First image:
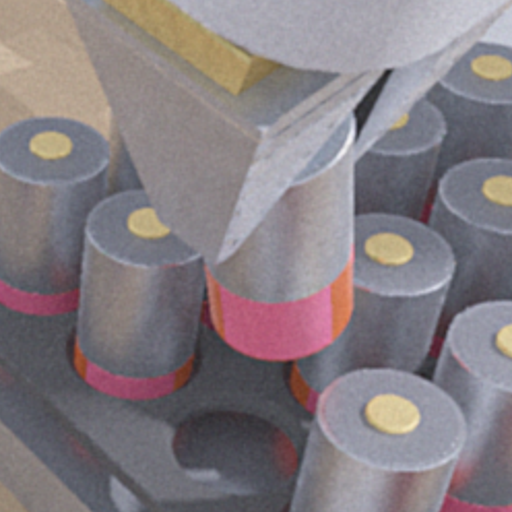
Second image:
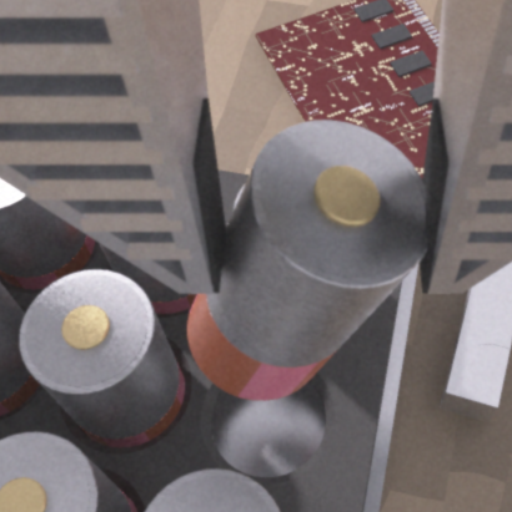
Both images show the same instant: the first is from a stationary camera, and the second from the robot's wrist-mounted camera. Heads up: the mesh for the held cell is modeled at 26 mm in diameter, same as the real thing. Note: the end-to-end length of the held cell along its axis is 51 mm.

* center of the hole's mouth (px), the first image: (236, 441)
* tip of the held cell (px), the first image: (280, 304)
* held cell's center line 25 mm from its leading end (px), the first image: (275, 222)
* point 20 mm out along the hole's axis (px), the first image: (250, 372)
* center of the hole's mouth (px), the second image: (267, 416)
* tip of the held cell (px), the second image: (256, 333)
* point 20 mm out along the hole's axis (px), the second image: (262, 387)
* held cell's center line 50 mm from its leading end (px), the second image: (345, 198)
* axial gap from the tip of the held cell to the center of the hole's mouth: 40 mm
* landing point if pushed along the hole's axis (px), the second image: (269, 401)
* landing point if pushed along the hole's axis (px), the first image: (249, 450)

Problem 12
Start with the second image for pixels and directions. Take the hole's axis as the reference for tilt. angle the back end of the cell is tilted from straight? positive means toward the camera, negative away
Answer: +4.4°

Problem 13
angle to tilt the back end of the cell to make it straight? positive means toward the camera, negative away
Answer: -4.4°

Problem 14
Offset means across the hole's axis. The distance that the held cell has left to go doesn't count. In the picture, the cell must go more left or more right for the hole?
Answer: More left

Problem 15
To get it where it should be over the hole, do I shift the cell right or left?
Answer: left

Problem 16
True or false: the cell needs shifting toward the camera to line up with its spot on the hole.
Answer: True

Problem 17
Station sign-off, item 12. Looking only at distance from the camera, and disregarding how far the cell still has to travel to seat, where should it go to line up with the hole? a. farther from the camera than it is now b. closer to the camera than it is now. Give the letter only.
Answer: b

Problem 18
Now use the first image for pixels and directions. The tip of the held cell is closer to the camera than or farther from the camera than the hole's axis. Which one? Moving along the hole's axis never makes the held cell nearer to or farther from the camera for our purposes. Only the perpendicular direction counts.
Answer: closer

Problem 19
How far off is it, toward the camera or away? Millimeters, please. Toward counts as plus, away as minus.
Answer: +2 mm
